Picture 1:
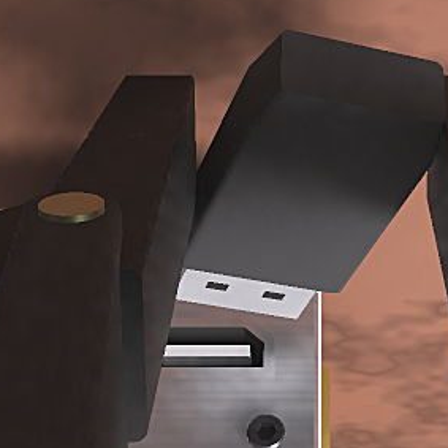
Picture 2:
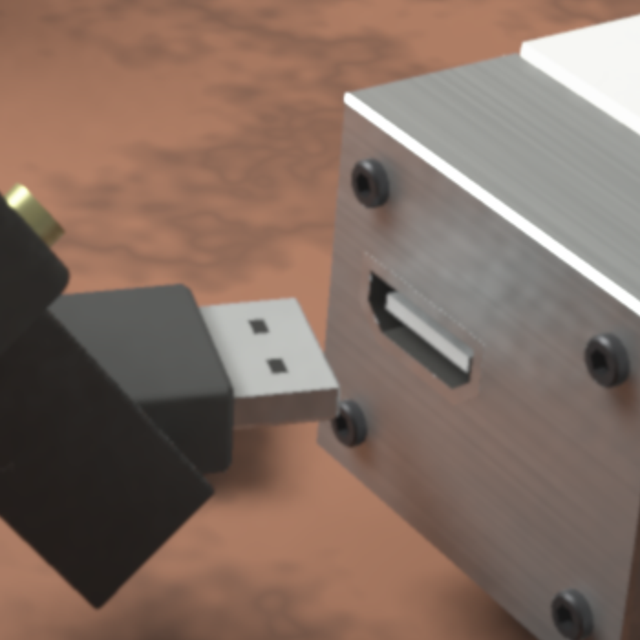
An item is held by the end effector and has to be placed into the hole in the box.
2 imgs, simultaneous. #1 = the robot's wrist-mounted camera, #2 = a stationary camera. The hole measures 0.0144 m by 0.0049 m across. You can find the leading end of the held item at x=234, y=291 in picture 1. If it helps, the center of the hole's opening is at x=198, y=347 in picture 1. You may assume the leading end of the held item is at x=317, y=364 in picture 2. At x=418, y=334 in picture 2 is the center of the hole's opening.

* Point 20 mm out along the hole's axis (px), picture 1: x=186, y=256
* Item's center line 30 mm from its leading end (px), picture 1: x=327, y=137
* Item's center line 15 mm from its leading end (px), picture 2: x=137, y=382
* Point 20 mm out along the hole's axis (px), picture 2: x=209, y=394
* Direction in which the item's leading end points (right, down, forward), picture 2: [0.98, -0.09, 0.17]
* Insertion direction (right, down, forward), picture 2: [0.86, -0.22, 0.45]
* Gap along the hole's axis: 6.8 mm
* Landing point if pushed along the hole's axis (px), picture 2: x=386, y=345
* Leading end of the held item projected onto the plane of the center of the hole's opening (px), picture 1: x=237, y=320
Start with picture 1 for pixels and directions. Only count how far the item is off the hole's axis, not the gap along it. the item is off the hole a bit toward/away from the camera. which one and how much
away, 2.6 mm
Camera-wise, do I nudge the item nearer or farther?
nearer
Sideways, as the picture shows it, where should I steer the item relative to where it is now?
Further left
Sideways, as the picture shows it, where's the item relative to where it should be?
Too far right
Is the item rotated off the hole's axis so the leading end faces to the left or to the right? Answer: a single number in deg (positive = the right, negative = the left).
-19
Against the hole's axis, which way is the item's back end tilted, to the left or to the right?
Right
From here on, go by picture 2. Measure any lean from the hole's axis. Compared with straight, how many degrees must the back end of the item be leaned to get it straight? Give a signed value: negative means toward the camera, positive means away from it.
-16°
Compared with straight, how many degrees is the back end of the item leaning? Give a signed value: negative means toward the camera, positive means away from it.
+16°
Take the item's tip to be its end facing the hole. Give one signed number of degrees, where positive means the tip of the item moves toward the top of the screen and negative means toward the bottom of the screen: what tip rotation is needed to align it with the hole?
10
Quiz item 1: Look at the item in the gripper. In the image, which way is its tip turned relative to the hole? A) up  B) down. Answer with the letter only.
B
